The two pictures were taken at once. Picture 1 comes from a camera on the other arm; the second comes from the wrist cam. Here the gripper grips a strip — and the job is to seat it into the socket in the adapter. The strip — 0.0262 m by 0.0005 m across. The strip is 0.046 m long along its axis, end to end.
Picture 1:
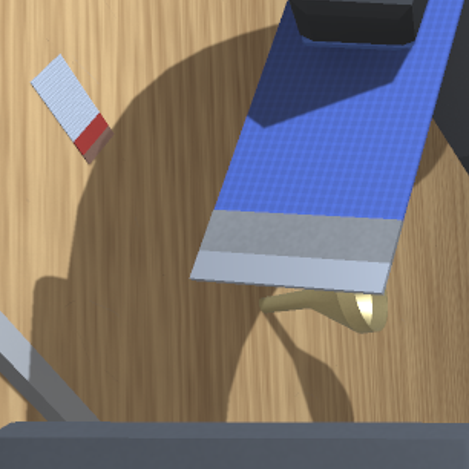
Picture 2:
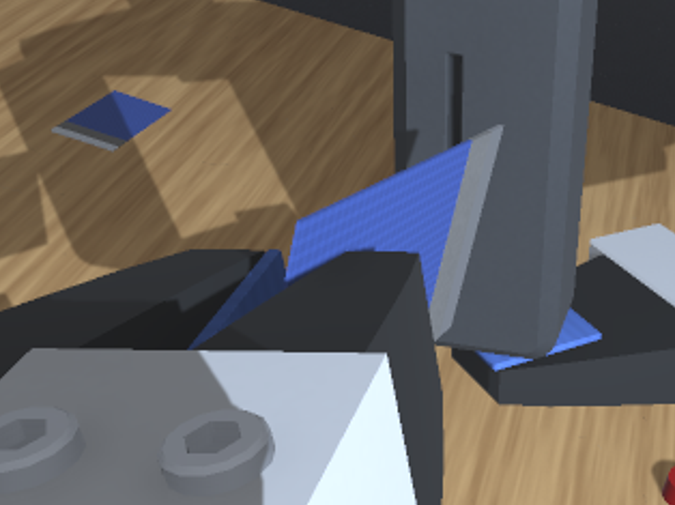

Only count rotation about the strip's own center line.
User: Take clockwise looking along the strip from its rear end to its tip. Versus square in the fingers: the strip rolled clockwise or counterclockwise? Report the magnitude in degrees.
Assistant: Clockwise, 18 deg

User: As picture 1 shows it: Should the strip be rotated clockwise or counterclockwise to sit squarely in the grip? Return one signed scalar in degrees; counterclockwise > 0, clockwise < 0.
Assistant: -18

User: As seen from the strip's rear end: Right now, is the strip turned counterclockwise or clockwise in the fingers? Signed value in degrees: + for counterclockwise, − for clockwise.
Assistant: -18

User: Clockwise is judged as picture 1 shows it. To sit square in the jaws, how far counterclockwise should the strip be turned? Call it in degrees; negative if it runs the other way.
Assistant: -18

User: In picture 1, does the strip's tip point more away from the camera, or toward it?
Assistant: Toward
